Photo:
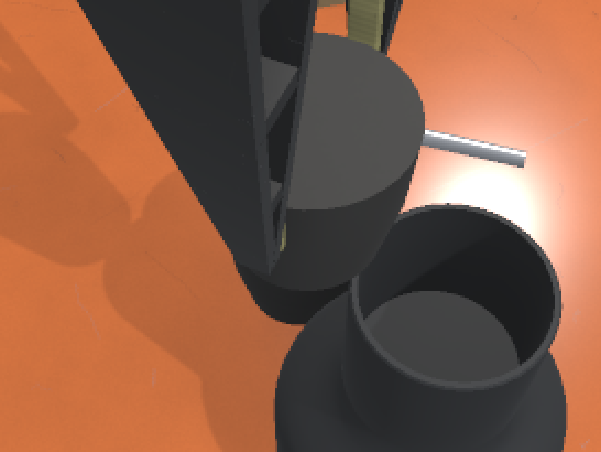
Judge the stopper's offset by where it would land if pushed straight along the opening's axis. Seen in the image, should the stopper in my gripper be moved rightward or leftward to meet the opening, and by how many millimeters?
Rightward, 27.8 mm
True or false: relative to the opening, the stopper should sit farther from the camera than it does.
False
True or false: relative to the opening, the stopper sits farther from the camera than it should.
True
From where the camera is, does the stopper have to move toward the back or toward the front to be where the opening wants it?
front
